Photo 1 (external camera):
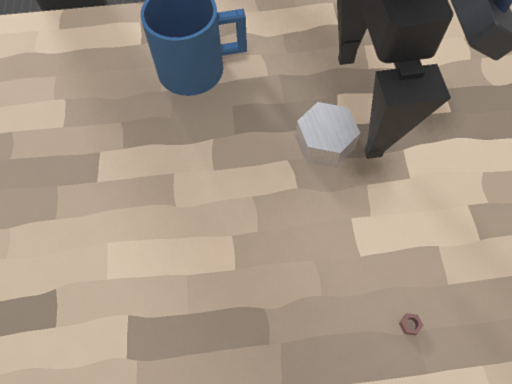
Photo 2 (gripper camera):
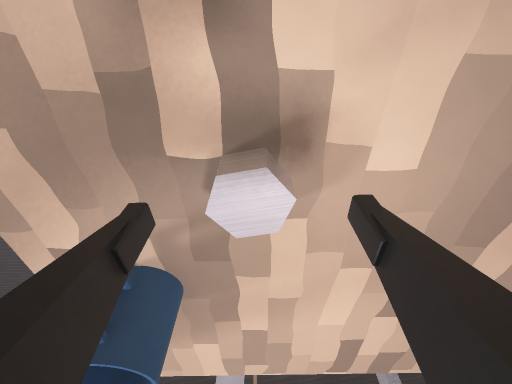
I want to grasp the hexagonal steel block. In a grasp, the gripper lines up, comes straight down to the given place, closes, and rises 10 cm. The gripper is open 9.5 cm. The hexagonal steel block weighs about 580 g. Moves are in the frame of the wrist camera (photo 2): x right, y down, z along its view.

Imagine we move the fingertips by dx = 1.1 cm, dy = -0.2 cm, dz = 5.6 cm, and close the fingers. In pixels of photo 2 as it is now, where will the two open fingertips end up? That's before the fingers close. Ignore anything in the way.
(203, 203) and (333, 198)

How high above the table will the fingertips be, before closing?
1.6 cm

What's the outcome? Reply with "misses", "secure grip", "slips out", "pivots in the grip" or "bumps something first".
secure grip

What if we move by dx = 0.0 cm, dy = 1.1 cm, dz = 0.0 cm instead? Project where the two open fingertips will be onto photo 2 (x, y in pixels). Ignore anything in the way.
(152, 235) and (349, 229)

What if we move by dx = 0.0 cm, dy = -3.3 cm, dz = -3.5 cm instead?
(103, 122) and (394, 110)
